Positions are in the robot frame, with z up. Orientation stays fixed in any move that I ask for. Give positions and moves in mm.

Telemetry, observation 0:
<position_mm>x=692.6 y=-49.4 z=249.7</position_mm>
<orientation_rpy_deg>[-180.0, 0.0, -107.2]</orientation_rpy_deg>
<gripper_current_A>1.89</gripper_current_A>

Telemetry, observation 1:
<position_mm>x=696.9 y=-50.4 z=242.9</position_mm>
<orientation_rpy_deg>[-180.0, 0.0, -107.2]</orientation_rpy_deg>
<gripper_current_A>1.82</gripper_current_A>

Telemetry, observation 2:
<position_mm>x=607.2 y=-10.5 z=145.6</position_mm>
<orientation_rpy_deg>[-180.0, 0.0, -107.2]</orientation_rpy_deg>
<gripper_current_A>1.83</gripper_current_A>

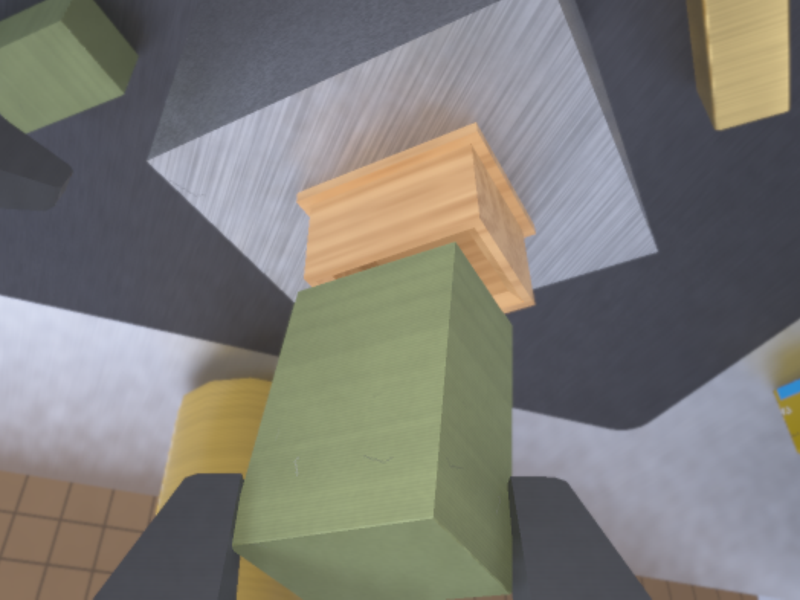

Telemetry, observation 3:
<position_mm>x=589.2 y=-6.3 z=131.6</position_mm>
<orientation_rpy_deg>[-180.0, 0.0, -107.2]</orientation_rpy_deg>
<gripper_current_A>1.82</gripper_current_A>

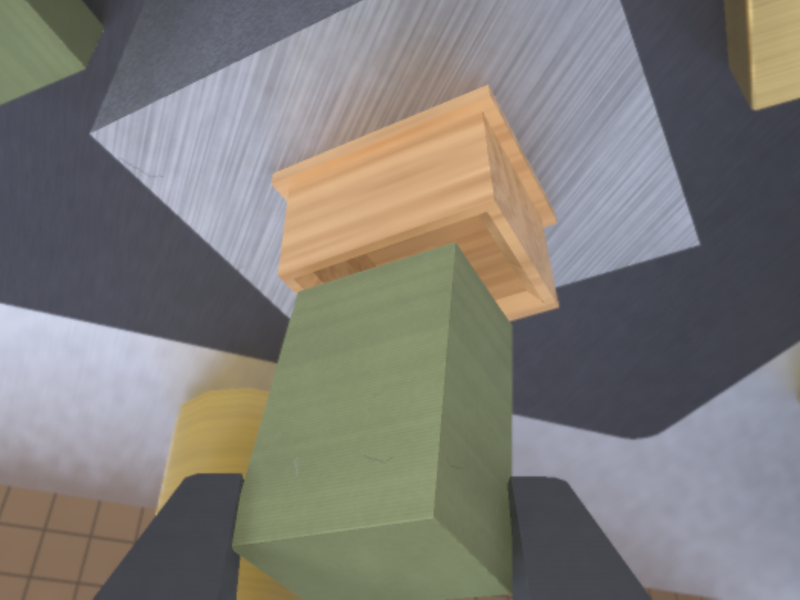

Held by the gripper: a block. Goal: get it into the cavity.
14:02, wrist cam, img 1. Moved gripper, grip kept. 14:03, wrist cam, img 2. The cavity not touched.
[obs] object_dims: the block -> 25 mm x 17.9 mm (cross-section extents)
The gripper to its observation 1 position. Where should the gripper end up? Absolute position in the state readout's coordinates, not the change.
x=696.9 y=-50.4 z=242.9

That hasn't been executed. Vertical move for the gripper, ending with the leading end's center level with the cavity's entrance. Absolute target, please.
x=589.2 y=-6.3 z=128.3
